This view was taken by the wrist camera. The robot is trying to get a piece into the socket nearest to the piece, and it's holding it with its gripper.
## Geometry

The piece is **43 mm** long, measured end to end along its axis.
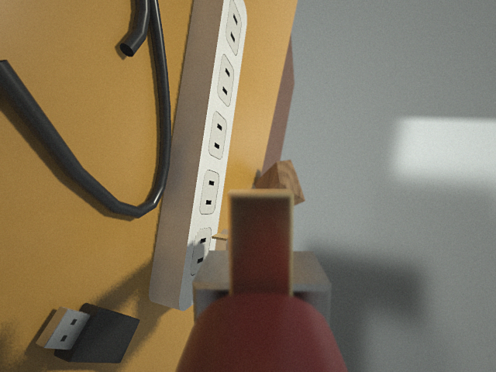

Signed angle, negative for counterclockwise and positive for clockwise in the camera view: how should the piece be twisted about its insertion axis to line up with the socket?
13°
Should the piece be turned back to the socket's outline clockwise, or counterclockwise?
clockwise
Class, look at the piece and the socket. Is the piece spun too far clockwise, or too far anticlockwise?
anticlockwise
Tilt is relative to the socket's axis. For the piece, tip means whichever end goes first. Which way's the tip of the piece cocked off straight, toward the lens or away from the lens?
Away
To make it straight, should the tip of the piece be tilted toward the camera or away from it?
The tip should be tilted 11° toward the camera.
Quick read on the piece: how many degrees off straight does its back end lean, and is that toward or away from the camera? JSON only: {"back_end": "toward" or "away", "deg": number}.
{"back_end": "toward", "deg": 11}
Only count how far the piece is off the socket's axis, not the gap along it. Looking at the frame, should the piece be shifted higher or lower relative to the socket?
Lower
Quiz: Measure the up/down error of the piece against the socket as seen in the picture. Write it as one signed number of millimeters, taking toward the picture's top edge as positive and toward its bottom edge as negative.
+4.6 mm
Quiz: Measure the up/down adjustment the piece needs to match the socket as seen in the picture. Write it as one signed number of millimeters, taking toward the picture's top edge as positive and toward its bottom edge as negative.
-4.6 mm
